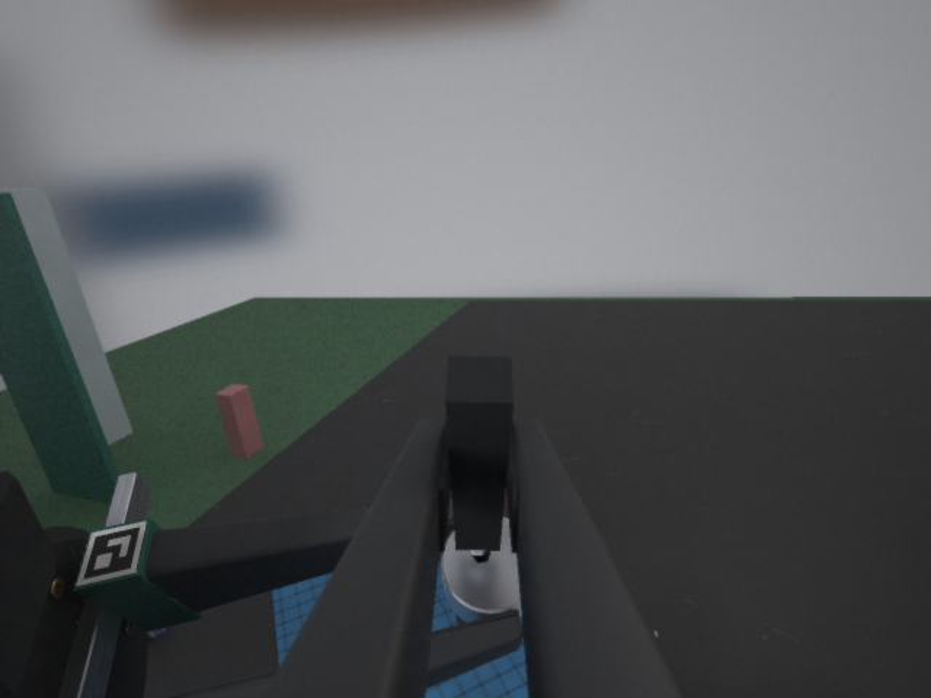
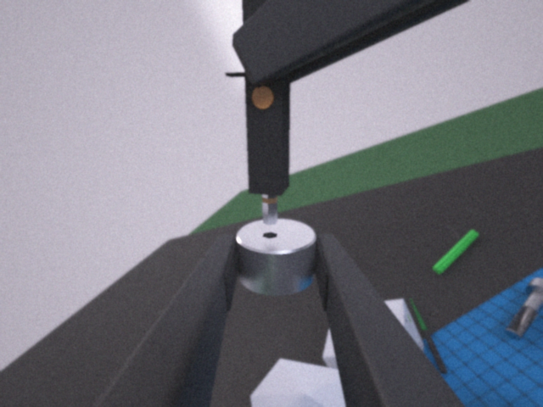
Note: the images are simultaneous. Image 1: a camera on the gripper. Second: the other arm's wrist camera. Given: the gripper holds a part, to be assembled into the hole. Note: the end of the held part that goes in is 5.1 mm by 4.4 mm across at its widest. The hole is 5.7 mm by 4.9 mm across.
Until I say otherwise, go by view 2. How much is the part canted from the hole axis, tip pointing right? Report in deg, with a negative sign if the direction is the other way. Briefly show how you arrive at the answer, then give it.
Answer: Tip at (270, 222)
30 mm back along its center line: (269, 131)
If it were straight, that would be at (269, 131)
The difference has a component of 0.0 px right
At about 3.27 px/mm, that's 0.0 / 3.27 = 0.0 mm
Its rear end leans asin(0.0 / 30) = 0° that way
=> 0

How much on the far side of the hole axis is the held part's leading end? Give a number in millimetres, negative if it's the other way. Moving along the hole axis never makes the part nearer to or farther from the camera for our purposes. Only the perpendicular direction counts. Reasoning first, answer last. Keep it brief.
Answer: View 2: tip at (270, 222), hole at (270, 235)
View 1: tip at (477, 548), hole at (481, 554)
Let g be the gap along the axis, d the offset away from view 2's camera, and s the offset to the right in view 2
s ≈ 0.1 mm
In view 2 it looks 4.3 mm out along the axis: 0.91 g + 0.42 d = 4.3
In view 1 it looks -1.1 mm across the axis (right is positive): 0.96 d + 0.29 s = -1.1
Solving: g = 5.3 mm, d = -1.2 mm
=> -1.2
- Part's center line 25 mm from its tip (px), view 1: (478, 507)
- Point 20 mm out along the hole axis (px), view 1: (482, 524)
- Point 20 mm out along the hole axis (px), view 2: (269, 179)
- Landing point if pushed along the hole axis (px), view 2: (270, 236)
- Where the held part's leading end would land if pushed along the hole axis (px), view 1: (477, 555)
